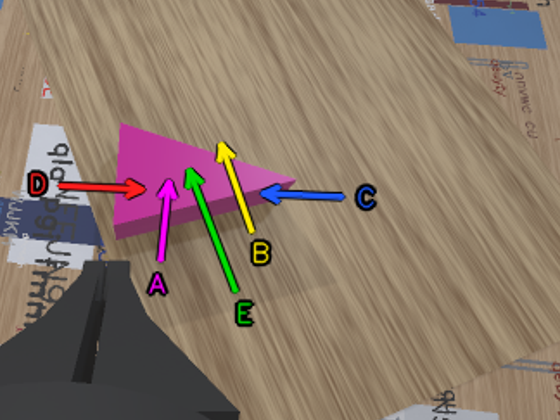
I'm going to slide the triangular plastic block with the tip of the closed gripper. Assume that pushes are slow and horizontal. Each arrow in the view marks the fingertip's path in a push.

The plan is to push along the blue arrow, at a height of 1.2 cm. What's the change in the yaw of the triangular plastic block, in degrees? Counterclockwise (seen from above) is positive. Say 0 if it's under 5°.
0

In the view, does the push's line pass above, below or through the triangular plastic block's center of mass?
Through it

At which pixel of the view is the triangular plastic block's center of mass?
(174, 185)

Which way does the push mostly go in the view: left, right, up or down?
left

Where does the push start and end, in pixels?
From (341, 196) to (263, 193)
